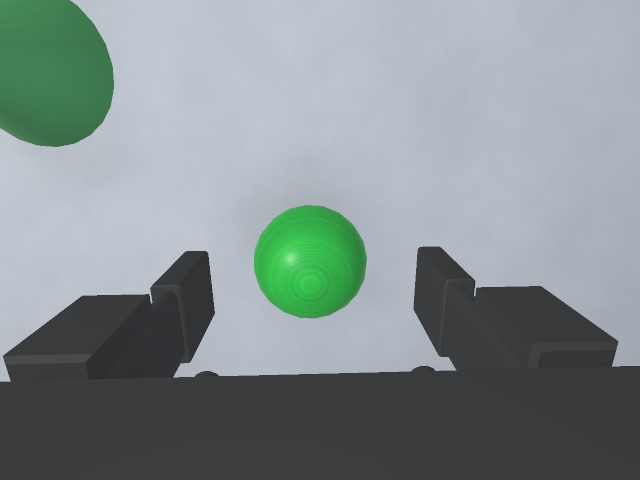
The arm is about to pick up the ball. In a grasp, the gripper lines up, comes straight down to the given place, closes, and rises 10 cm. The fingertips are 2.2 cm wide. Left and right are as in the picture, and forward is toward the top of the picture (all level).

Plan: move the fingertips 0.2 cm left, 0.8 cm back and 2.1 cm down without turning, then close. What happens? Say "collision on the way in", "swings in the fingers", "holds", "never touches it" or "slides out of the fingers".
slides out of the fingers

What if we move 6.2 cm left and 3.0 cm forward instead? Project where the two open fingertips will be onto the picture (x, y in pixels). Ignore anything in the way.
[9, 200] and [232, 196]

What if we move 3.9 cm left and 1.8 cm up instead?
[67, 309] and [304, 304]

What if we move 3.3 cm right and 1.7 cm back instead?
[308, 326] and [501, 322]
